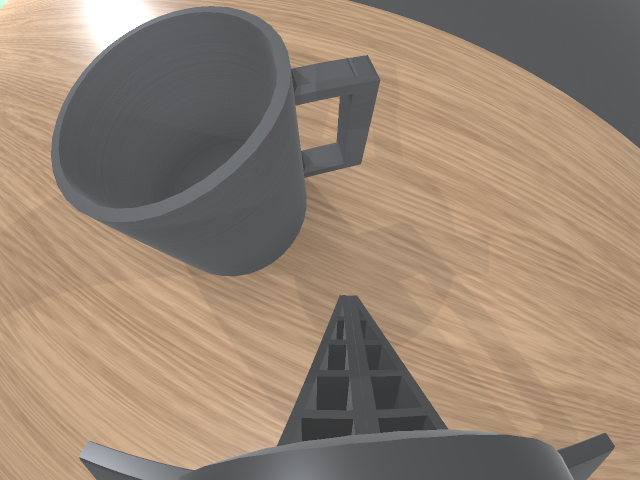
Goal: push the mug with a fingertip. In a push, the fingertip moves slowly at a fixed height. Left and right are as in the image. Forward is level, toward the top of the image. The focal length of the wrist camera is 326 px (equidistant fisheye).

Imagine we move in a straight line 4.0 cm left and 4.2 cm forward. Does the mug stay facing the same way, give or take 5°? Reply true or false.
true
